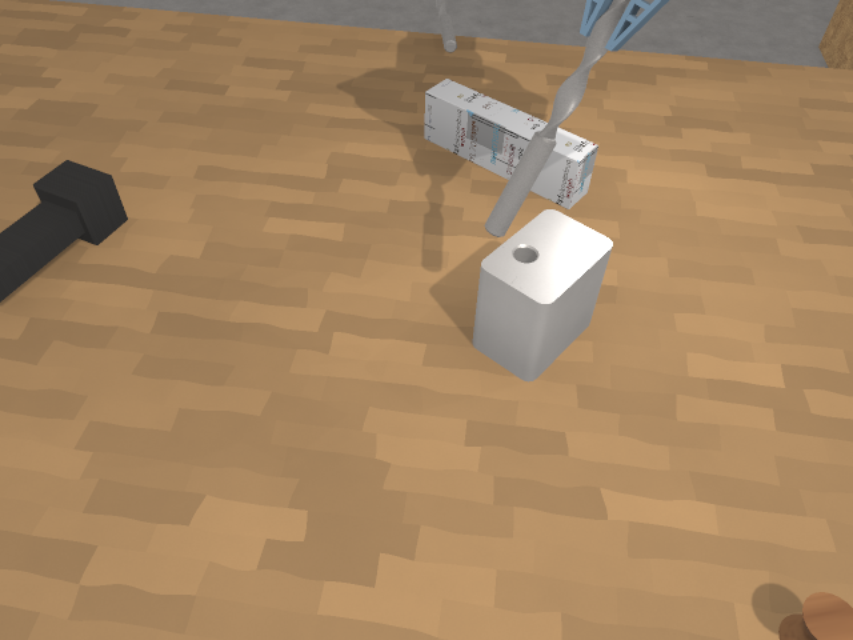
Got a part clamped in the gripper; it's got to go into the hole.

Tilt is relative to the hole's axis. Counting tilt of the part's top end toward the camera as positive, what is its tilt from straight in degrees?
-17°
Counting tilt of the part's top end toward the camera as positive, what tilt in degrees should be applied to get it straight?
17°
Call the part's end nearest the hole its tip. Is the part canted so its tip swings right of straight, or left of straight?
Left
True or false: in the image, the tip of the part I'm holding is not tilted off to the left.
False
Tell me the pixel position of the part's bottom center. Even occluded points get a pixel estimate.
(493, 231)
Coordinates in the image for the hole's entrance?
(525, 253)
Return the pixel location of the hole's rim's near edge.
(524, 261)
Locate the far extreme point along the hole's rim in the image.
(526, 246)
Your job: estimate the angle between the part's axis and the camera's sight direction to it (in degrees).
67°
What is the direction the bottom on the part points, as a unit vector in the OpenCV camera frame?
[-0.41, 0.75, 0.52]
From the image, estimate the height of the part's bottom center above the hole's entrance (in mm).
10.3 mm
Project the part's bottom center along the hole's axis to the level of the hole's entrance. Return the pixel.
(491, 248)
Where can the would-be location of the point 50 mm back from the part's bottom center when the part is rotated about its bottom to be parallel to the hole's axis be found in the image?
(505, 138)
